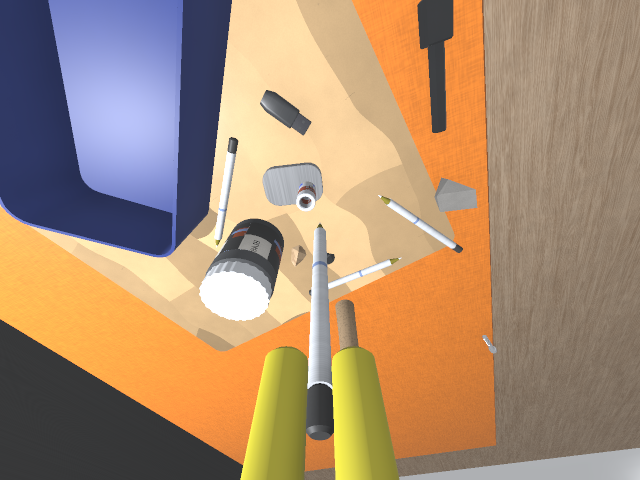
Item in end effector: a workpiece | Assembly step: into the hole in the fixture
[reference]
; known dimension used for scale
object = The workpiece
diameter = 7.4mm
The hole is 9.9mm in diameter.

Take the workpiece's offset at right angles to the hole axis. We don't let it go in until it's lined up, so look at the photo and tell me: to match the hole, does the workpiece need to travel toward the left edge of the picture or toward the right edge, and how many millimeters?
Toward the left edge, 11 mm

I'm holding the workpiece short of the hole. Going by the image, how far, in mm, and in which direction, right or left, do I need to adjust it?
11 mm, left
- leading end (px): (320, 223)
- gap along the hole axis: 38 mm

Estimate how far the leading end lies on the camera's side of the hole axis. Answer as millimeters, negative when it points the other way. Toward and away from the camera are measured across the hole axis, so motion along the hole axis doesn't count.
2

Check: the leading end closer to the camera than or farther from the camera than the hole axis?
closer
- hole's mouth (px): (305, 202)
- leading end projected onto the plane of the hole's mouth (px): (320, 201)
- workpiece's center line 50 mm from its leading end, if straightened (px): (320, 270)
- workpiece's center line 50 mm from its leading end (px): (320, 270)
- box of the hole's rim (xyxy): [299, 197, 312, 208]
